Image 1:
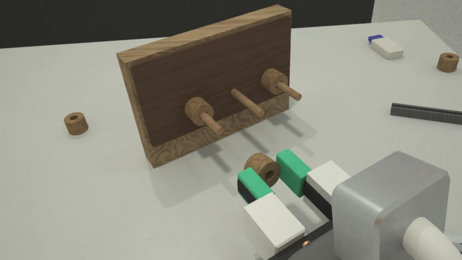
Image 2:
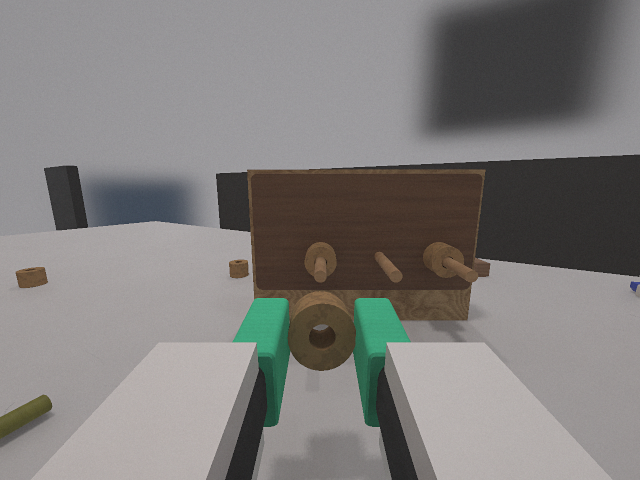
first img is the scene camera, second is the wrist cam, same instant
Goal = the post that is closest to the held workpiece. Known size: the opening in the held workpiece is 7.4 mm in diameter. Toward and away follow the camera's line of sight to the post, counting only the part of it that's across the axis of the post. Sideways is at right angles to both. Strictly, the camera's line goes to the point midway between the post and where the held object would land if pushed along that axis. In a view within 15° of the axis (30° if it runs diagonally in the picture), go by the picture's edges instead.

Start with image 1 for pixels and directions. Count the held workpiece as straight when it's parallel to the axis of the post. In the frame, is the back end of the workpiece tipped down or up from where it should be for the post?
up

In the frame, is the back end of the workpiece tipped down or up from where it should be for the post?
up

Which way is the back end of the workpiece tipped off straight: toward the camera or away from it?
The back end is tipped toward the camera.

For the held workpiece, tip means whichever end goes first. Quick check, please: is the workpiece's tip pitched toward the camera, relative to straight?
No

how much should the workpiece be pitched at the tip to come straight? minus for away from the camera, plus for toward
+5.5°
